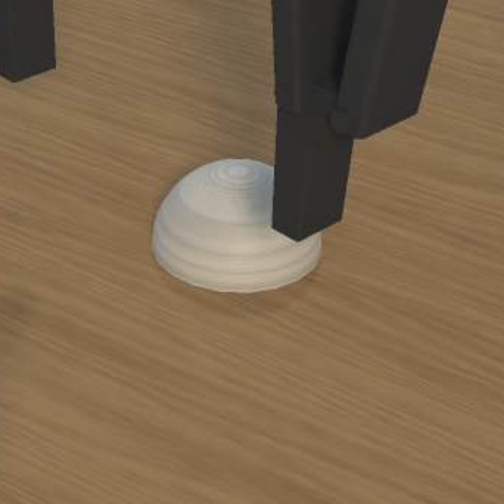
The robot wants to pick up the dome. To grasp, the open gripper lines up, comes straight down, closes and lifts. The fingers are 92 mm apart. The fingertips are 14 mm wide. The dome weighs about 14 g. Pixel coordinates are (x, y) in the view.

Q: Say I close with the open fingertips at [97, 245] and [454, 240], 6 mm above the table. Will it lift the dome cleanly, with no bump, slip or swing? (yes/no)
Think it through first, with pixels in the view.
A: Way in: clear.
The fingers overlap it by 17 mm from their tips.
Width at the pads: 42 mm
Once gripped, the pads press on it about 15° from head-on.
Weight: about 14 g
Center of mass: [237, 216], 8 mm horizontally from the middle of where it's gripped
The pads can hold that.
Answer: yes
